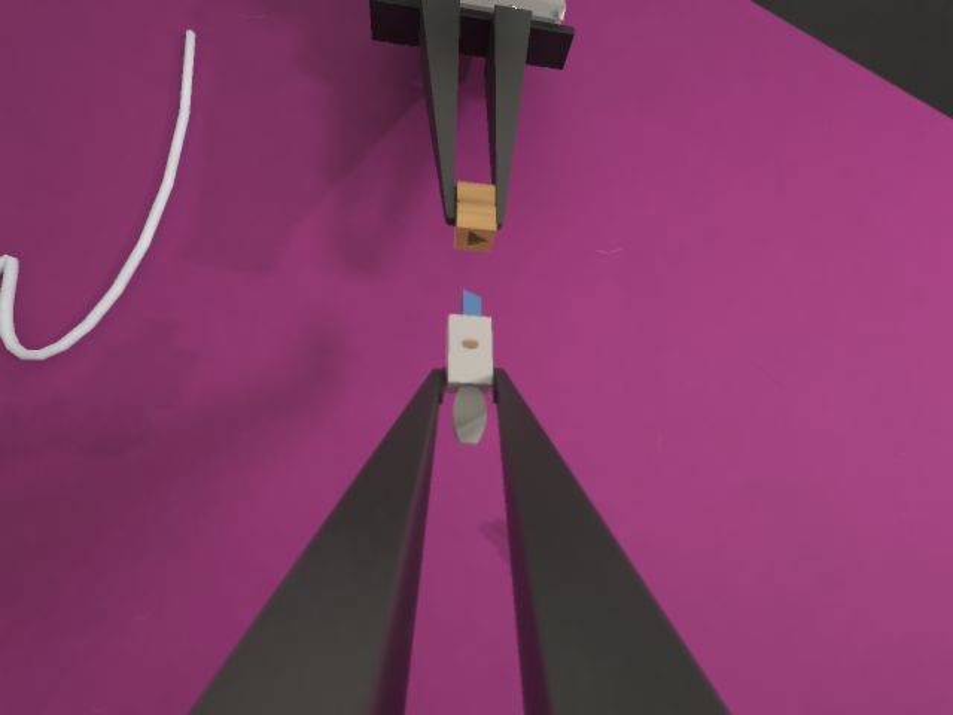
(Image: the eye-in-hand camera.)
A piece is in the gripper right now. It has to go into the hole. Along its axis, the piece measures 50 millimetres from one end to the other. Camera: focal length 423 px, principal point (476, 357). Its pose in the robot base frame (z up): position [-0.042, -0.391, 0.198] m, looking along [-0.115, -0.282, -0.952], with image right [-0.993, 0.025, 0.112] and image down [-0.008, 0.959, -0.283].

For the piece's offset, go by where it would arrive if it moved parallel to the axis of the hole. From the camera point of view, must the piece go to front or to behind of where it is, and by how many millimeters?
To behind, 3.8 mm
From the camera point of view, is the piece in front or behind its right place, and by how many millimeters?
In front, 3.8 mm
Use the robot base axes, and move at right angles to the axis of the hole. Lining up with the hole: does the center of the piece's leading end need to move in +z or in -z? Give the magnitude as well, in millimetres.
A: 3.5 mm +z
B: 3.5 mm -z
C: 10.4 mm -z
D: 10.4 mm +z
B
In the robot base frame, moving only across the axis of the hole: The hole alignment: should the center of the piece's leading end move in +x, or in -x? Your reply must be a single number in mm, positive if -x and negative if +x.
2.7
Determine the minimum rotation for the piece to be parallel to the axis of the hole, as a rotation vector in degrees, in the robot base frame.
[0, 0, 0]
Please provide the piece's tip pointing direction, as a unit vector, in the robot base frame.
[-0.03, -0.99, -0.13]
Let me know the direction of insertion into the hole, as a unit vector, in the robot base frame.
[-0.03, -0.99, -0.13]
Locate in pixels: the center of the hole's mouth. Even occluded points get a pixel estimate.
(474, 240)
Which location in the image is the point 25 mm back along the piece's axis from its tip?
(468, 363)
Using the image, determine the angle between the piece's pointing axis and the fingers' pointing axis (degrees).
43
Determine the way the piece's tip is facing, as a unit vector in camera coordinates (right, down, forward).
[-0.01, -0.91, 0.41]
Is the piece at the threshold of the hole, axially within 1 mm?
No
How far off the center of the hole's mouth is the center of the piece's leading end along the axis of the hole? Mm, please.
26.6 mm
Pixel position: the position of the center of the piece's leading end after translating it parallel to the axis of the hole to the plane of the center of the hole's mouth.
(468, 233)
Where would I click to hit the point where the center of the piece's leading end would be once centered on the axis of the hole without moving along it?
(474, 301)
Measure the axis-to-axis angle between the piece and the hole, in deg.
0
